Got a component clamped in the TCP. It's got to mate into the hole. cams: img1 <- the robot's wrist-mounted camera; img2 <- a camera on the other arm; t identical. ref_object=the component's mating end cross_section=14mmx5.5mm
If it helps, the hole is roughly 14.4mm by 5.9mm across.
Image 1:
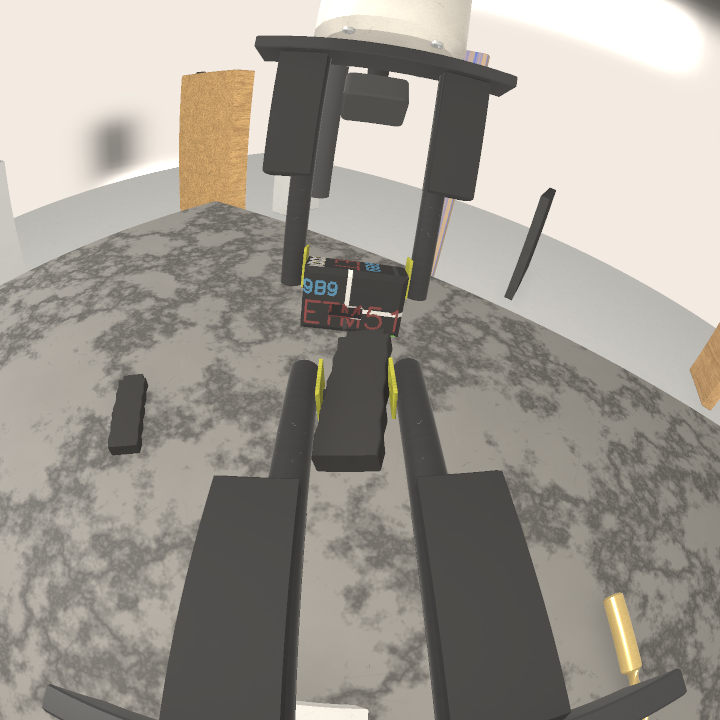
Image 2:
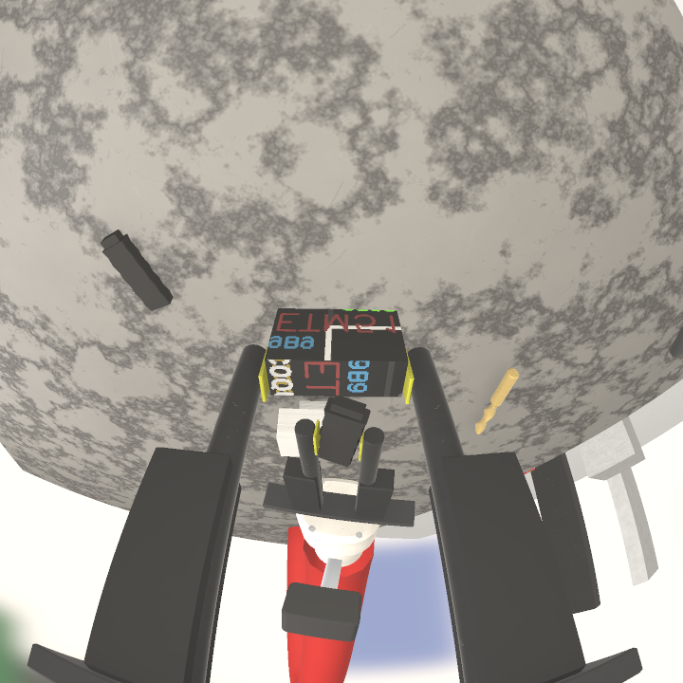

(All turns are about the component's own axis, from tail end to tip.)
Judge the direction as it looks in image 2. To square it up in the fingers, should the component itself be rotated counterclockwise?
Yes
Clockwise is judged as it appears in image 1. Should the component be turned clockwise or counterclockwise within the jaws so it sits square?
Clockwise
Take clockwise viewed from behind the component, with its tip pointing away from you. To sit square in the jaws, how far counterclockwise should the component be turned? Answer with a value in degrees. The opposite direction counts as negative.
-10
